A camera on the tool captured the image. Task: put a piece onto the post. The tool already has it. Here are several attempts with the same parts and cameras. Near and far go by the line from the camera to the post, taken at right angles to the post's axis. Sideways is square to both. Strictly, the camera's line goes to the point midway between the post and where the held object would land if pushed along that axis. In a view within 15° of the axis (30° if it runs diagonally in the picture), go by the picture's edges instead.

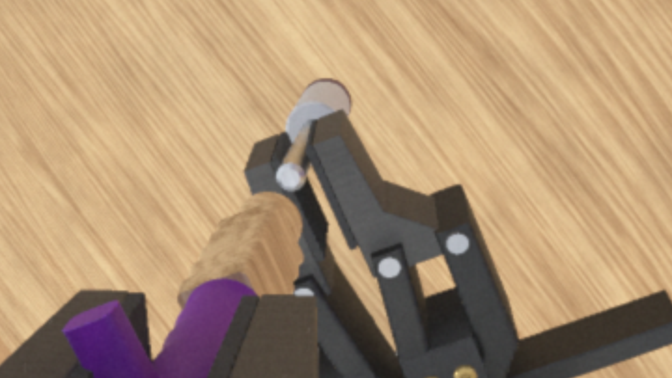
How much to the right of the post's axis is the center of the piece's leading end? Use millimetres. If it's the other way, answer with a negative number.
0.0
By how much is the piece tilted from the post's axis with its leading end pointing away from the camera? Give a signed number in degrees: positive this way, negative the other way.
0
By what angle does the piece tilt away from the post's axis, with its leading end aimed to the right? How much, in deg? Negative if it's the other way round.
0

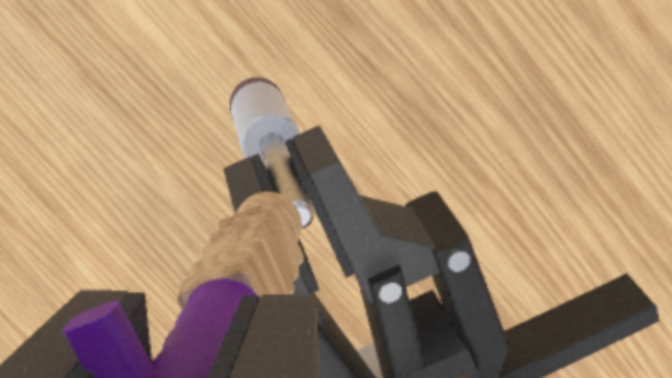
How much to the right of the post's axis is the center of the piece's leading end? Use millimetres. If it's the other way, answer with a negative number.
-5.2
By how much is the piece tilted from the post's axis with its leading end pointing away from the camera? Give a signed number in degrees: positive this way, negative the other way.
9
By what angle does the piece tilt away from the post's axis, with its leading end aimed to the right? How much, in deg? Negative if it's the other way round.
13

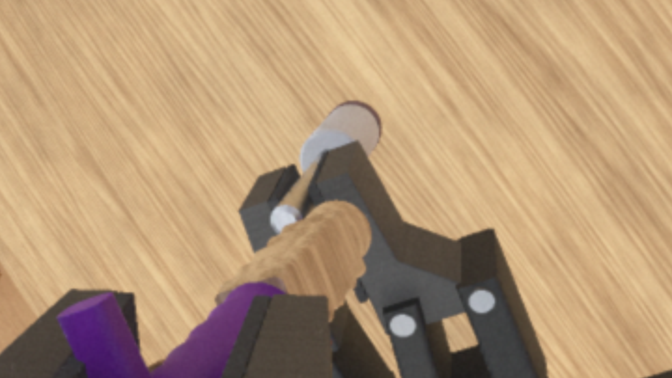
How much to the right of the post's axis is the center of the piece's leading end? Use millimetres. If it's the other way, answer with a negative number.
8.3
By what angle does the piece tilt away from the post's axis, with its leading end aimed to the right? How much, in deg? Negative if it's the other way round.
5

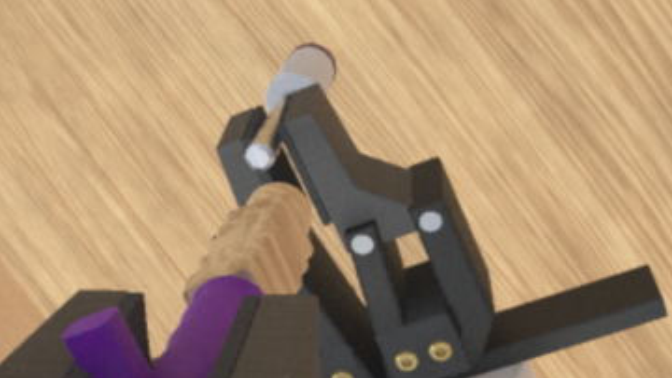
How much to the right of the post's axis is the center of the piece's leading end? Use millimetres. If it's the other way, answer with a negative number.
7.5
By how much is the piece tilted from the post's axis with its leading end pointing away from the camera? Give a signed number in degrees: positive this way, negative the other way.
2
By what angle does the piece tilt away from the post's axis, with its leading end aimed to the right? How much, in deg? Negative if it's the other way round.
1

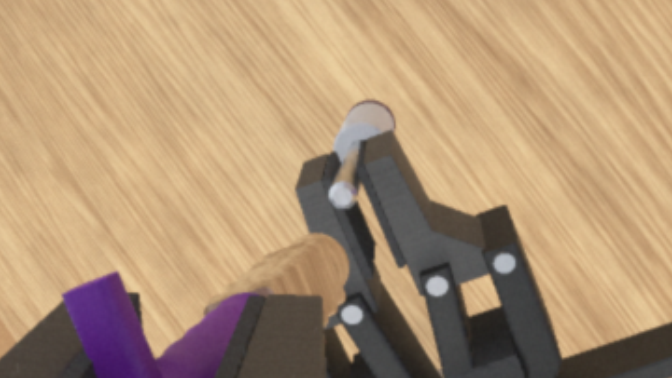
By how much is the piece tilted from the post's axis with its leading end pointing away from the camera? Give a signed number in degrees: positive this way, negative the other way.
4
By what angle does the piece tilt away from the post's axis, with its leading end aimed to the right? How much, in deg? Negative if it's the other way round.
8

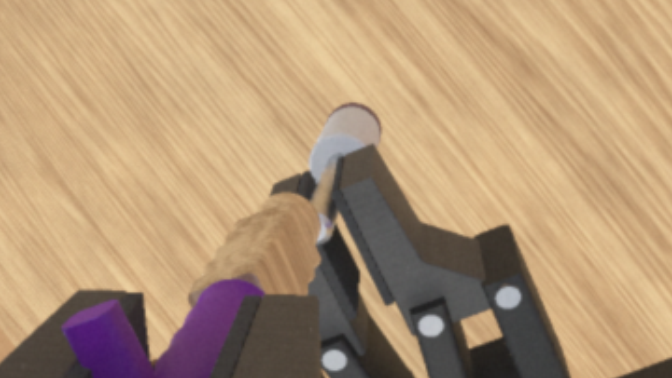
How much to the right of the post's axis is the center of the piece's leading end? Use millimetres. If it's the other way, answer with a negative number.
-4.5
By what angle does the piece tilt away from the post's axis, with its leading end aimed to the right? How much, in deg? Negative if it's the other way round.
1
